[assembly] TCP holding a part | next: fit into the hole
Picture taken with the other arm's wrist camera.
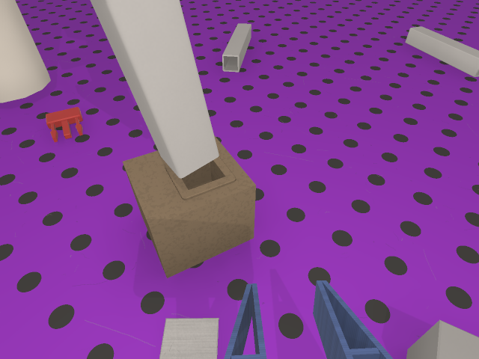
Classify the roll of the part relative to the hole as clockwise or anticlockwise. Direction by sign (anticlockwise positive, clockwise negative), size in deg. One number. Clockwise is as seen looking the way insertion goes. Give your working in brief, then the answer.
Across its tip, its midline runs from (169, 166) to (208, 144)
Matched to the hole, that would run from (168, 165) to (209, 146)
So it's rolled about 7° anticlockwise
Final answer: 7
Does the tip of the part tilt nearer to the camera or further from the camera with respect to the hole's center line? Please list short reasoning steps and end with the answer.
If it were straight, the part would be seen about 52° from end-on
It's seen about 50° from end-on
Its top leans 52 - 50 = 2° nearer to the camera, so its tip points further from the camera
Final answer: further
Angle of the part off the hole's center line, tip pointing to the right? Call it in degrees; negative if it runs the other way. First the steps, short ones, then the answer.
Tip at (189, 155)
50 mm back along its center line: (148, 41)
If it were straight, that would be at (170, 35)
The difference has a component of 22.2 px to the left
At about 3.16 px/mm, that's 22.2 / 3.16 = 7.0 mm
Its top leans asin(7.0 / 50) = 8° that way, so its tip points to the right
Final answer: 8
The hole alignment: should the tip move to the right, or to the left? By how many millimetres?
3.7 mm right
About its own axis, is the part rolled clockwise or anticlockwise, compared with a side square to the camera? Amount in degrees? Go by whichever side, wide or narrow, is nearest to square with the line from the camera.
17 degrees anticlockwise
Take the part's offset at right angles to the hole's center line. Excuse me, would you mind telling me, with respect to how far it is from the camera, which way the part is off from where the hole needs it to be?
Too near the camera
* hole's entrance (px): (199, 171)
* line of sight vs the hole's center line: 49 degrees
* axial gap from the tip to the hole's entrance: 26.1 mm
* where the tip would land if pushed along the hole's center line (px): (195, 196)
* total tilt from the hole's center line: 8 degrees
